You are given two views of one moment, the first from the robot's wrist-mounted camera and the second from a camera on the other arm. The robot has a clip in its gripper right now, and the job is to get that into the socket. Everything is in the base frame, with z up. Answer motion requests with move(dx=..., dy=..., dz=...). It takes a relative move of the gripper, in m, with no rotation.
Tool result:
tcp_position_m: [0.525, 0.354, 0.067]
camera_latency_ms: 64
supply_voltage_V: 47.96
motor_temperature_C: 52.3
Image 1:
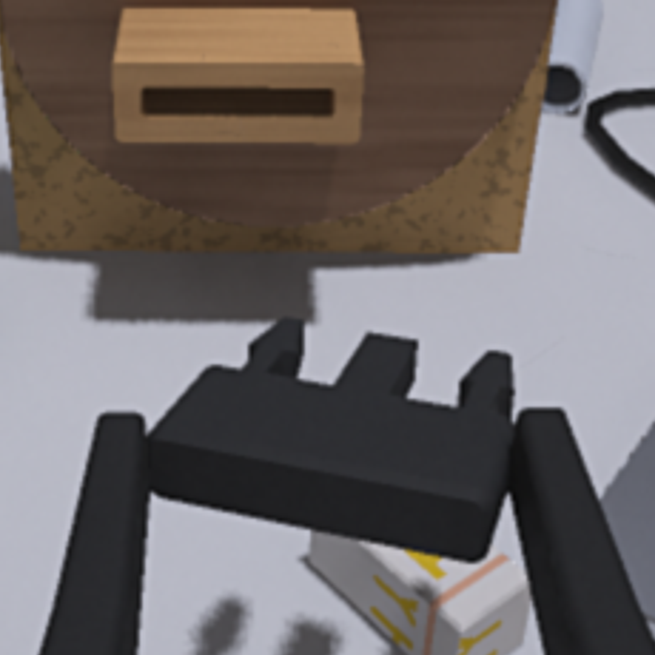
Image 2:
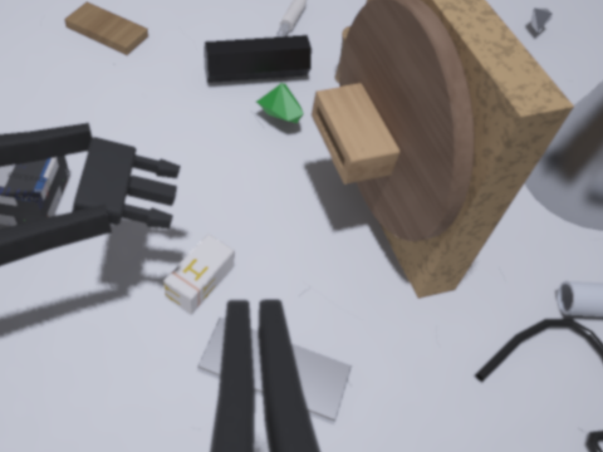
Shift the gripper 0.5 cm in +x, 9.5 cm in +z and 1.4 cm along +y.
move(dx=0.005, dy=0.014, dz=0.095)
